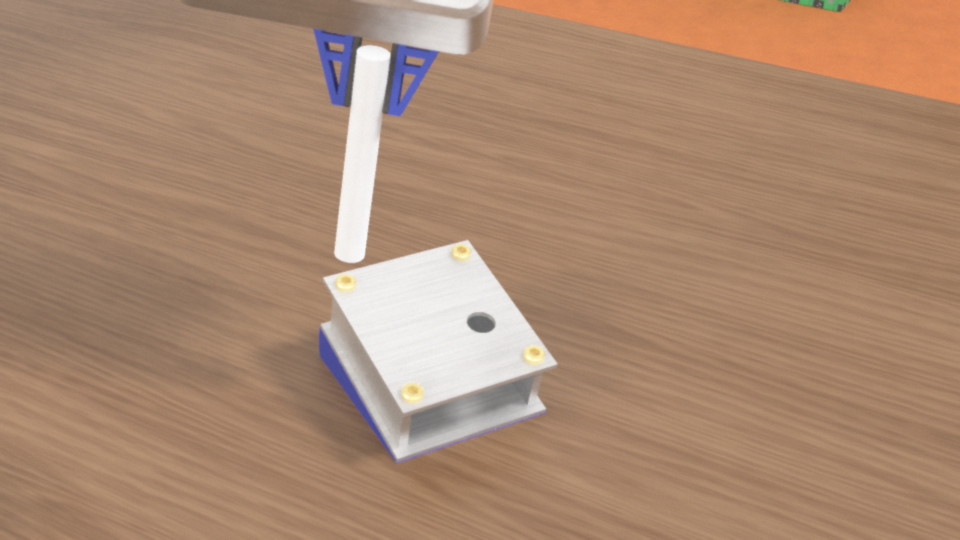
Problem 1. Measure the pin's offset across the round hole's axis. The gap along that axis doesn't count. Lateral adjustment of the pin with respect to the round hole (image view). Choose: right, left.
Right

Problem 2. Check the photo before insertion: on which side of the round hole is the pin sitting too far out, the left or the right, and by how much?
The left, 43.2 mm

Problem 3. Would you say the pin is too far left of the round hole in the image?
Yes

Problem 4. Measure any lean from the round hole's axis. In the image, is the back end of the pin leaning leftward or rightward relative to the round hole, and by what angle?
Rightward, 2°

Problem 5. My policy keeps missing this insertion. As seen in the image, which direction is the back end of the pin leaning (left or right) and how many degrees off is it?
Right, 2 degrees

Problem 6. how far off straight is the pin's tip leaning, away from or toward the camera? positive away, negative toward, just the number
-8°

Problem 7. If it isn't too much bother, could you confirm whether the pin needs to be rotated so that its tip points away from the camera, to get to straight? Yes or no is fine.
Yes
